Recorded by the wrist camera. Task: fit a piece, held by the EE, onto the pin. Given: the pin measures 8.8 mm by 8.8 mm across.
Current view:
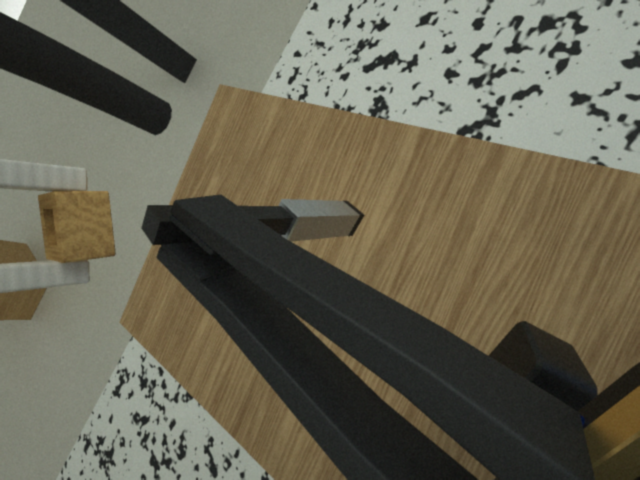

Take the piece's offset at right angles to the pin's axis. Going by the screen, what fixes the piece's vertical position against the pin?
Bring it lower
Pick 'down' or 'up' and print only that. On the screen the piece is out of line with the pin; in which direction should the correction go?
down
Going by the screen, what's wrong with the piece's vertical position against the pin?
It's high
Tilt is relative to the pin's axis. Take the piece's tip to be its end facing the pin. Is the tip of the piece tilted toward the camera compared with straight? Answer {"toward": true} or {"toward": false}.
{"toward": true}
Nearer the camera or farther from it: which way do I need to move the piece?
Nearer the camera.
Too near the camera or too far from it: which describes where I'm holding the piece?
Too far from it.
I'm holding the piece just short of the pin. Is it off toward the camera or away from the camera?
It's off away from the camera.
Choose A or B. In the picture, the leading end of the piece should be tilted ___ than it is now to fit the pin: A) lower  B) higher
A
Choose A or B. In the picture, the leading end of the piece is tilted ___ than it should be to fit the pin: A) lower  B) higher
B
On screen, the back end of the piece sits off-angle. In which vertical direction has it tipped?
Down
